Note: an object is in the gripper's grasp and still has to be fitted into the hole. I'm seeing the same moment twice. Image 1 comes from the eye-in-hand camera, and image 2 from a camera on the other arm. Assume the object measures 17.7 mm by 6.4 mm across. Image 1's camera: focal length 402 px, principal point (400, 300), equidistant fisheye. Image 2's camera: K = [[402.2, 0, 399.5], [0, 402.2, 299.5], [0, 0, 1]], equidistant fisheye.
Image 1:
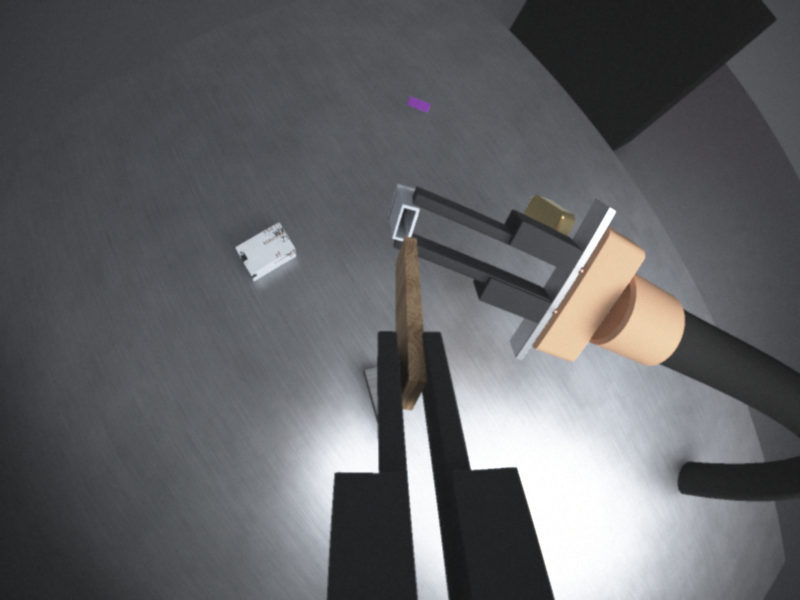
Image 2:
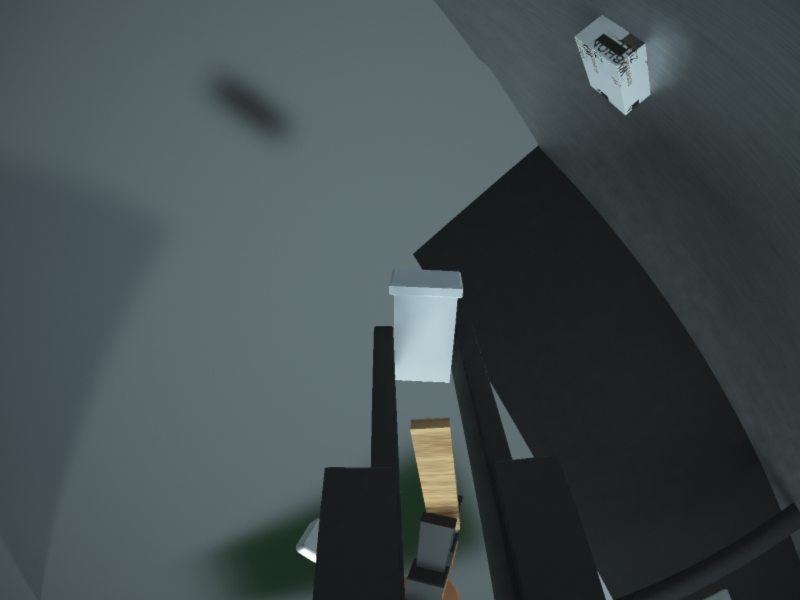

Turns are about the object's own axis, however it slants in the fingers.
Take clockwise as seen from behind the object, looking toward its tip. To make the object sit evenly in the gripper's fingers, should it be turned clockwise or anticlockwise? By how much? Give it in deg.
12° anticlockwise
